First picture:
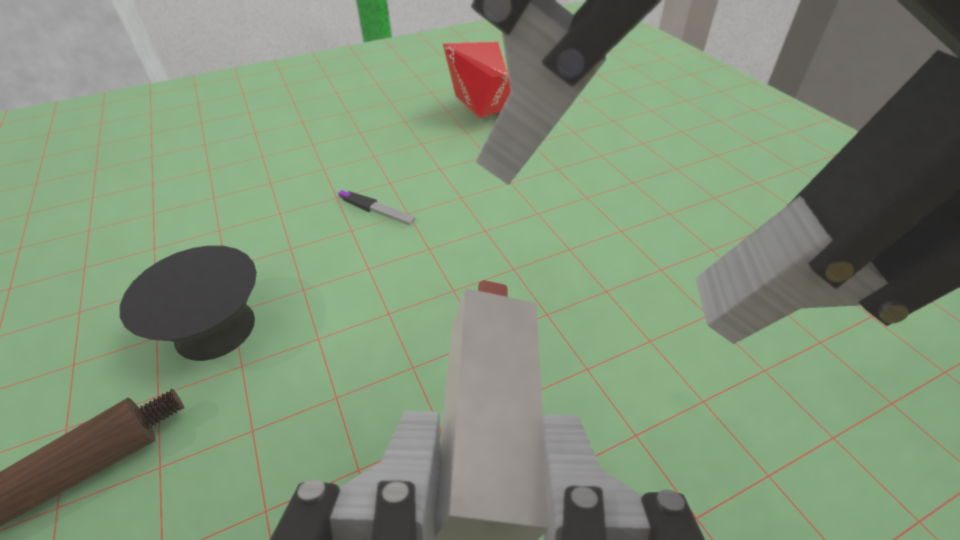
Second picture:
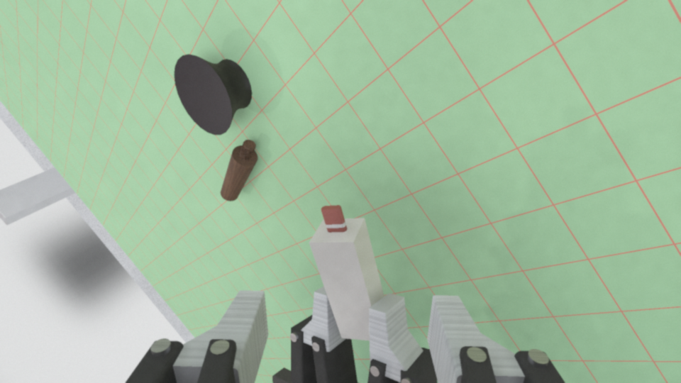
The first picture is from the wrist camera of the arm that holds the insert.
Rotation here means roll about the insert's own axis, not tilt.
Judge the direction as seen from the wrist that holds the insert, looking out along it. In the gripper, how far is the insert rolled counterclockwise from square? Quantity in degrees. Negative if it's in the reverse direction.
-15
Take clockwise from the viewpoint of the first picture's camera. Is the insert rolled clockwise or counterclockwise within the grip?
clockwise
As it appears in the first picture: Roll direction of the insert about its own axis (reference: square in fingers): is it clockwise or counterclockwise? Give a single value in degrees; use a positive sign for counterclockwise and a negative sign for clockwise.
-15
